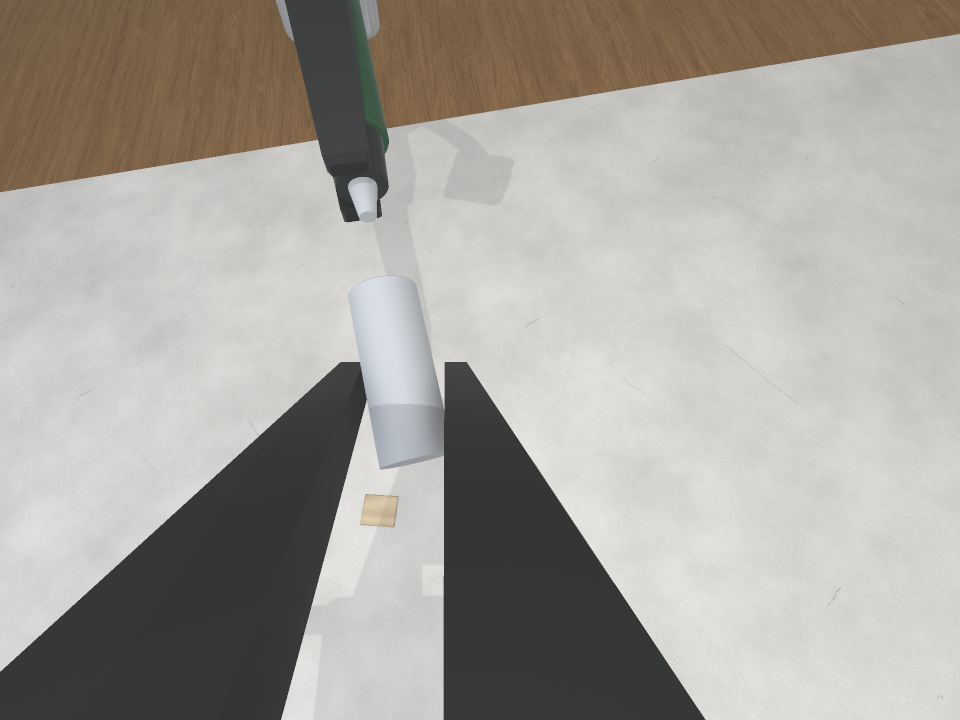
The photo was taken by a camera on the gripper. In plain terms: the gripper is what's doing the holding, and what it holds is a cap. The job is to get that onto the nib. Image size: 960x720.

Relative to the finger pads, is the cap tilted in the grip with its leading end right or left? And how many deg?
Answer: left, 12 degrees

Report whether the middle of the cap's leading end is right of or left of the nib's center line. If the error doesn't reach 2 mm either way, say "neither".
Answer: neither

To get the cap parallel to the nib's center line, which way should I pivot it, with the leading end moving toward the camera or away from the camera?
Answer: away

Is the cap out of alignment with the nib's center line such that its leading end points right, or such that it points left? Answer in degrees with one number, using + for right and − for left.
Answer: -1

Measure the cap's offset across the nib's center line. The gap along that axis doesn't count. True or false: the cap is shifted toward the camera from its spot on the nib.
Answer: False

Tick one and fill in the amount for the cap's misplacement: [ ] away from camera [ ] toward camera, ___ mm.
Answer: Away from camera, 5.8 mm
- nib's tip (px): x=368, y=216
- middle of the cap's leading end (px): x=382, y=291
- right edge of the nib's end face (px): x=377, y=215
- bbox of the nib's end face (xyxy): [359, 211, 377, 222]
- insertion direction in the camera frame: [-0.23, -0.93, 0.29]
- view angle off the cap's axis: 65 degrees
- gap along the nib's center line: 18.1 mm
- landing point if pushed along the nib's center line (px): x=371, y=230
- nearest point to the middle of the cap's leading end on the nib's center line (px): x=379, y=280
